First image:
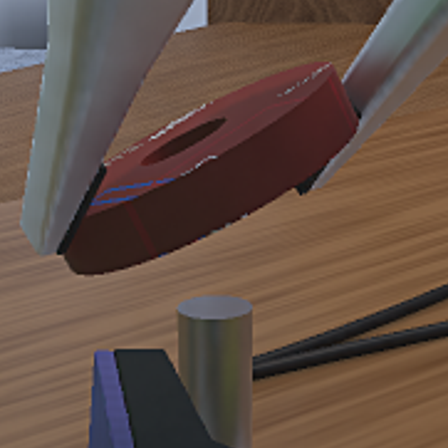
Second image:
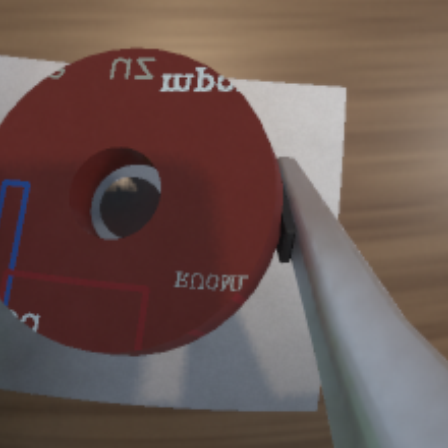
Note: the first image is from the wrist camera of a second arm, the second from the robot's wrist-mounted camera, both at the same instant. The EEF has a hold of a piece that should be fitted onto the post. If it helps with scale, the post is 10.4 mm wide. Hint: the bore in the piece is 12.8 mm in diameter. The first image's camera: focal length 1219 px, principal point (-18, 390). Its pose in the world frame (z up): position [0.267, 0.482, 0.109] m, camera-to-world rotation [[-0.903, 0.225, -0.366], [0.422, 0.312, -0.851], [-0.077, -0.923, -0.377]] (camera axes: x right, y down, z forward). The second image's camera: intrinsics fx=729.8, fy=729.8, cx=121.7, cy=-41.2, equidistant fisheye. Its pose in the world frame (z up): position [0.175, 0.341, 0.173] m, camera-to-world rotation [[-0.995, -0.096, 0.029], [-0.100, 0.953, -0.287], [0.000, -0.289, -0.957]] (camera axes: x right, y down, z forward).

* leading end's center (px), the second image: (133, 207)

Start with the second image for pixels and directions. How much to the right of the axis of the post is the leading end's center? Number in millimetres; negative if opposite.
0.0

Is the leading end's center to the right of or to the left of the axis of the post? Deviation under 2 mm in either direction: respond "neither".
neither
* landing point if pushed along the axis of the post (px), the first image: (210, 305)
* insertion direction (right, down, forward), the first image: [0.08, 0.92, 0.38]

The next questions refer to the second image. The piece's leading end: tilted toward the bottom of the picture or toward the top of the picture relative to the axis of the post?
down

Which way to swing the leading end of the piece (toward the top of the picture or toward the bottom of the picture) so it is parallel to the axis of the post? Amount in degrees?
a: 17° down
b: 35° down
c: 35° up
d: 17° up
d

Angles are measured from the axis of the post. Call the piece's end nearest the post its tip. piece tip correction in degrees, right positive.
-19

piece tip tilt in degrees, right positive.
19
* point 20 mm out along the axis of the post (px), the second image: (134, 215)
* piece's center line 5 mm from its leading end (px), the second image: (121, 198)

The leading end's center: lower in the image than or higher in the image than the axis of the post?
higher

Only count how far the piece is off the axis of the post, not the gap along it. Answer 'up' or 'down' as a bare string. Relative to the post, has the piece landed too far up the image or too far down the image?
up
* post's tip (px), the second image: (132, 208)
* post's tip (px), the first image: (214, 307)
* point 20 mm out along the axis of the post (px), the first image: (214, 165)
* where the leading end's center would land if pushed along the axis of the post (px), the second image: (131, 202)
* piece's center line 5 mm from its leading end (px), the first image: (193, 162)
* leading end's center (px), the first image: (209, 195)

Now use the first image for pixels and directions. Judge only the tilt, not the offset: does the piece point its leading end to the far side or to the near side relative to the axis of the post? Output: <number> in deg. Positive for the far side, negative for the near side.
0

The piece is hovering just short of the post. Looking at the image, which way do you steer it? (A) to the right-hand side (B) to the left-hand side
A
